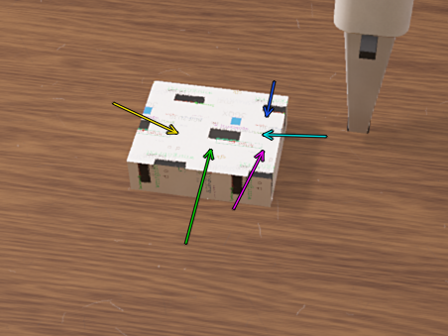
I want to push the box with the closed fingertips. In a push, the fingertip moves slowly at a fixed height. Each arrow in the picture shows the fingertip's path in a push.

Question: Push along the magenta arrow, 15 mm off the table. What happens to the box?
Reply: It slides, and turns counterclockwise by about 30° (seen from above).
